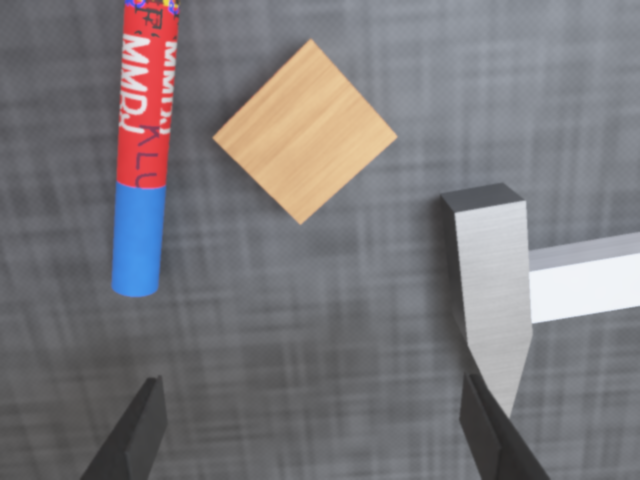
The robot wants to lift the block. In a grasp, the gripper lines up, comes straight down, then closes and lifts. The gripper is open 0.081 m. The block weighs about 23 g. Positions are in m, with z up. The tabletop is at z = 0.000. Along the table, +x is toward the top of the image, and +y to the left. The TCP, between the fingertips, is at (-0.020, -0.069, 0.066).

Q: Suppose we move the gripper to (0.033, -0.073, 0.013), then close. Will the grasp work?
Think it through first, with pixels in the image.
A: Open fingertips: (203, 164) and (448, 163)
Their height above the table: 0.013 m
Way in: clear.
The fingers overlap it by 0.012 m from their tips.
They meet a corner or a slope.
That's too steep for friction to hold.
Answer: No.

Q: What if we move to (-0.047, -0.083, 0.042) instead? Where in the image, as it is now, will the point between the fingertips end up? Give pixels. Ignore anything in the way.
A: (357, 420)

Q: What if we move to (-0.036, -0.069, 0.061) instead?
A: (313, 433)

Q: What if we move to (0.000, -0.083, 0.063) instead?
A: (368, 329)

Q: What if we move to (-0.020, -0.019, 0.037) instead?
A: (156, 343)

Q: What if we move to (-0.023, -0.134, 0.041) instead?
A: (518, 353)

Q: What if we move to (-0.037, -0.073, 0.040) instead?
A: (327, 391)
